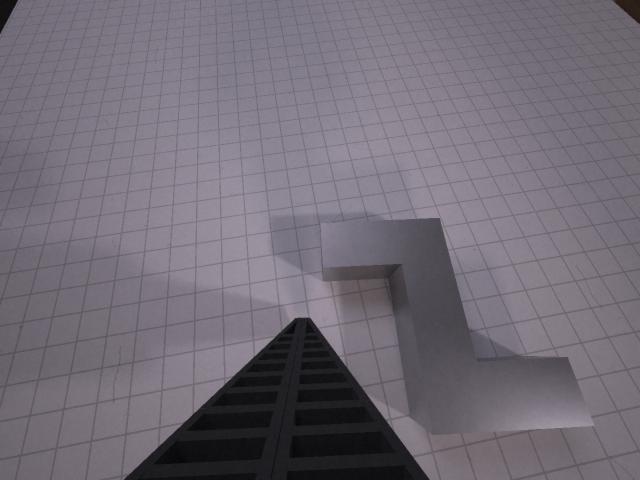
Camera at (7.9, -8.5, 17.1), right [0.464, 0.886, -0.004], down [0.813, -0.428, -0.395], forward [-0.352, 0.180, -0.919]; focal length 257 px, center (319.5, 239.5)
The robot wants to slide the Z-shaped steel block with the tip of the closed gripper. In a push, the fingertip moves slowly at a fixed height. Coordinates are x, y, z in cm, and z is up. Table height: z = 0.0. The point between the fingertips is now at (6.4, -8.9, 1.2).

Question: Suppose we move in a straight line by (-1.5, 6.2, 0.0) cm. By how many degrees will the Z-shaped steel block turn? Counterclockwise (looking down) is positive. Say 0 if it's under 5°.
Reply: -14

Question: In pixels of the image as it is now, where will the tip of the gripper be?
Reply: (378, 260)
